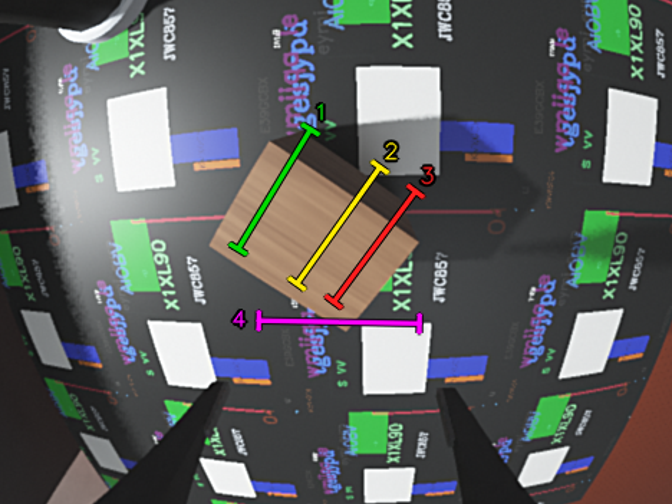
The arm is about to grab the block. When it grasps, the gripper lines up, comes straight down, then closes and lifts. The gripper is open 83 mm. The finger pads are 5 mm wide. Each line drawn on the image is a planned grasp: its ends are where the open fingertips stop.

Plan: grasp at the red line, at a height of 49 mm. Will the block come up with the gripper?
Yes
